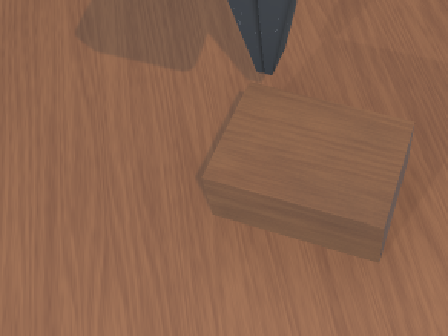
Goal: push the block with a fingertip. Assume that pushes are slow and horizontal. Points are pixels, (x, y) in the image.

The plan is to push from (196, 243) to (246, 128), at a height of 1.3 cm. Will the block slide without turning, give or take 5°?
No.
